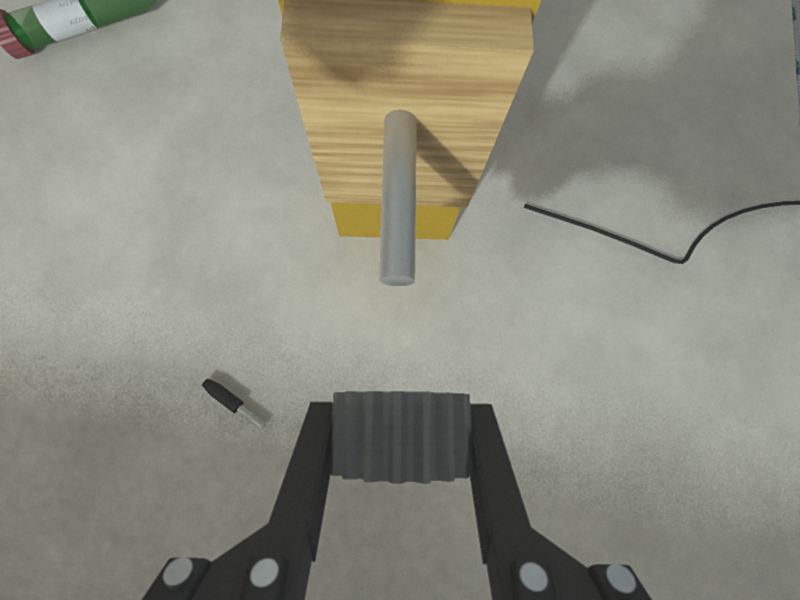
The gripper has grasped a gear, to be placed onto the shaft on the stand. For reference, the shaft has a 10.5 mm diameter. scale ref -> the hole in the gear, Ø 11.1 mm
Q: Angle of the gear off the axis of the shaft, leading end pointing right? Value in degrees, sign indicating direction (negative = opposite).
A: 0
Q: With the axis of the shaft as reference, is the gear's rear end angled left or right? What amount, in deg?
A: 0 deg
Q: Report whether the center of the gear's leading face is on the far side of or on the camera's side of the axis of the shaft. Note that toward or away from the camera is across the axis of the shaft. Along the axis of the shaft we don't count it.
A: Camera's side
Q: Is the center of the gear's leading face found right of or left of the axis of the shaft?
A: Right
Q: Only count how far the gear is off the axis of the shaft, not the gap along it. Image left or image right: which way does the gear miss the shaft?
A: Image right
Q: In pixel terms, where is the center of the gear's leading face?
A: x=401, y=393
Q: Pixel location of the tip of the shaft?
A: x=397, y=281
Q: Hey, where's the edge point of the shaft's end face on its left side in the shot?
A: x=379, y=280
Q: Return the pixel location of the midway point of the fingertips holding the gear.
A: x=400, y=417
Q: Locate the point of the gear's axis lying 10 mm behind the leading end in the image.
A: x=401, y=433
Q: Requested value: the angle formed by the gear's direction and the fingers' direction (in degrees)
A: 44
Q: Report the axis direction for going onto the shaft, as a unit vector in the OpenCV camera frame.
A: [0.02, -0.97, 0.25]
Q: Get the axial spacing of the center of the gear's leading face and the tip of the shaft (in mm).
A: 32
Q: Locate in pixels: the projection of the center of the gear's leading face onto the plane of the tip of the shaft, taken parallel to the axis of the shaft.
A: x=403, y=276
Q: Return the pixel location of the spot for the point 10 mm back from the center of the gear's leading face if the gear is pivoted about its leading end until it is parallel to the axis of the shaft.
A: x=400, y=433
